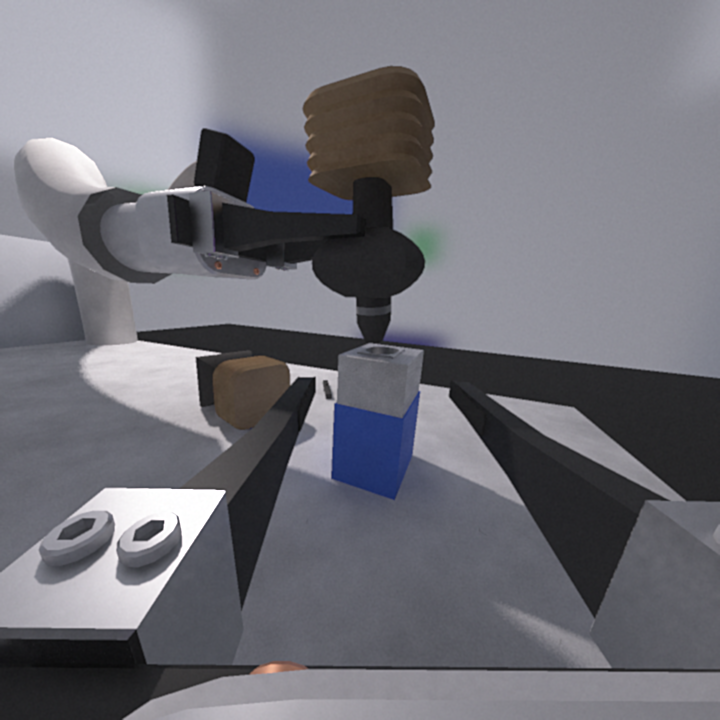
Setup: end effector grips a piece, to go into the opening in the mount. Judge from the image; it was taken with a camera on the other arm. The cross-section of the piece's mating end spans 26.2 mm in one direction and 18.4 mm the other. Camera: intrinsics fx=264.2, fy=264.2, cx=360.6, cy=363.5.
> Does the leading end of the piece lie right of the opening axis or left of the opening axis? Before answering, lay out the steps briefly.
Leading end at (374, 340), opening at (382, 350)
Gap along the axis ≈ 5.6 mm
Pushed straight in, it lands at (373, 349)
Its miss has a component of 9.0 px left
Scale that way ≈ 1.59 px/mm
Offset = 9.0 / 1.59 = 5.7 mm
=> Left

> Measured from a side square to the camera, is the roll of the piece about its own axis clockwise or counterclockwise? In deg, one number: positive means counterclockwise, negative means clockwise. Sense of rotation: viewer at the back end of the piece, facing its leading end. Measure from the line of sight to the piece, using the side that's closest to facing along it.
-20

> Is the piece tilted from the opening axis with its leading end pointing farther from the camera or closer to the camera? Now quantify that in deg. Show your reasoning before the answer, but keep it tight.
If it were straight, the piece would be seen about 81° from end-on
It's seen about 75° from end-on
Its back end leans 81 - 75 = 6° closer to the camera, so its leading end points farther from the camera
=> Farther, 6°

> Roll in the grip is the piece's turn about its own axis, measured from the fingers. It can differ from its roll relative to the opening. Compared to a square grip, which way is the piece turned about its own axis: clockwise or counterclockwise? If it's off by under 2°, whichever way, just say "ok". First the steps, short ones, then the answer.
Across its leading end, its midline runs from (366, 339) to (381, 341)
Square in the fingers, that would run from (366, 339) to (381, 341)
So it's rolled about 0°
=> ok

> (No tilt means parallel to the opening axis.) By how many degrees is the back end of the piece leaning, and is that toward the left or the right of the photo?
4°, toward the left.

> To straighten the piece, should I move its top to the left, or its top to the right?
Top to the right

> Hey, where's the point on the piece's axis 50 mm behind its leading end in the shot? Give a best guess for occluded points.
(373, 254)

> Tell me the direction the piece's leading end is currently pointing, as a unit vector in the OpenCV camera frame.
[0.02, 0.94, 0.34]

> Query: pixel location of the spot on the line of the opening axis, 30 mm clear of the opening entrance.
(386, 301)
